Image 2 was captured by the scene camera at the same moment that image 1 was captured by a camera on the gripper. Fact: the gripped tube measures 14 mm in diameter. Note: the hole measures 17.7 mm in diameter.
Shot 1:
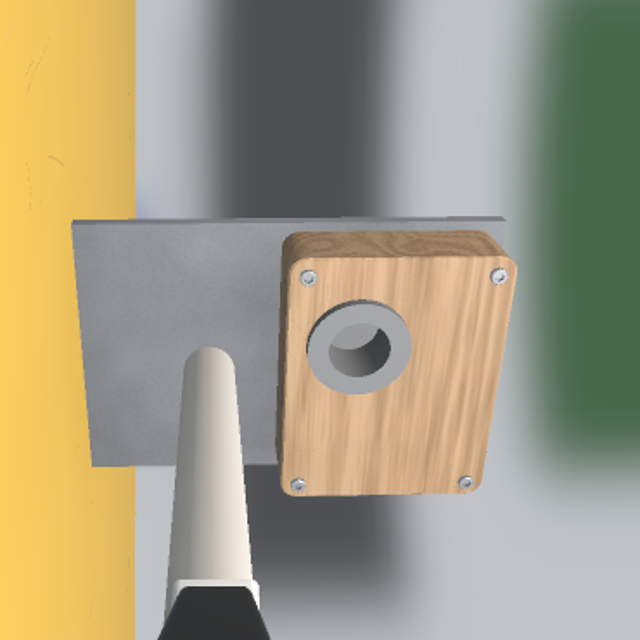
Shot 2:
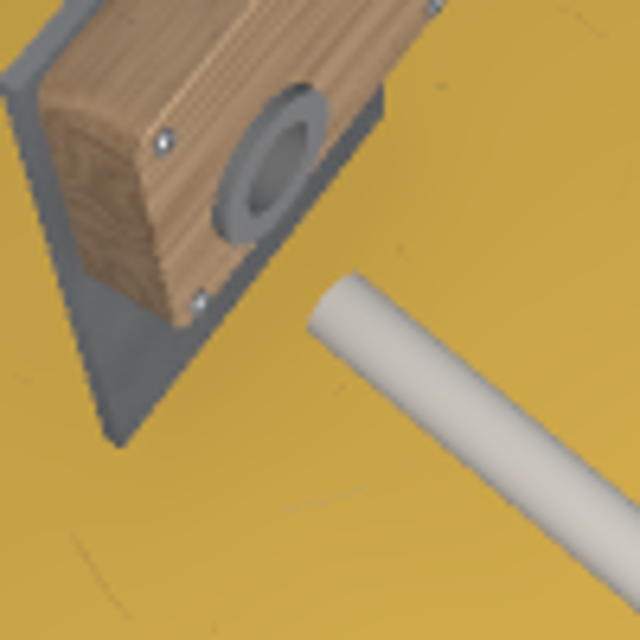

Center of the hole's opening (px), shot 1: [359, 350]
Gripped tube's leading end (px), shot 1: [209, 370]
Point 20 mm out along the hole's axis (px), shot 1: [373, 390]
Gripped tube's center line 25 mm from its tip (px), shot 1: [209, 410]
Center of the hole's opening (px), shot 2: [278, 169]
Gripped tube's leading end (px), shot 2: [335, 304]
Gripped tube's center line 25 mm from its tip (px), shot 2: [436, 388]
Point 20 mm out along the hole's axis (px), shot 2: [376, 225]
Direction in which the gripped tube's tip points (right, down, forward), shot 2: [-0.73, -0.59, 0.34]
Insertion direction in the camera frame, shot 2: [-0.84, -0.47, 0.28]
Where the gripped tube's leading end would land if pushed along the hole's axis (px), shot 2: [301, 283]
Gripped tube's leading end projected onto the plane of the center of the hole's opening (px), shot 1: [208, 356]
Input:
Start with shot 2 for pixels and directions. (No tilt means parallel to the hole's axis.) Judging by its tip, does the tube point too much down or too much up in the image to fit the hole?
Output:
up
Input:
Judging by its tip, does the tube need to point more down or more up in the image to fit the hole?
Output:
down
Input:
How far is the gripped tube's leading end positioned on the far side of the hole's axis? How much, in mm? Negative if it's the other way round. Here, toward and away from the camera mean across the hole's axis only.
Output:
40.3
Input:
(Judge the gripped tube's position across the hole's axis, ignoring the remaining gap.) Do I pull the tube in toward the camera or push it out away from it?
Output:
Pull it in toward the camera, 40.3 mm.
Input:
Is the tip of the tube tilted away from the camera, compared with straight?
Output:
Yes
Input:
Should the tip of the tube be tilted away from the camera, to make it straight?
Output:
No
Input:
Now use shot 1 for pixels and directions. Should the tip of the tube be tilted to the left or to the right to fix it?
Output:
The tip should be tilted to the right.
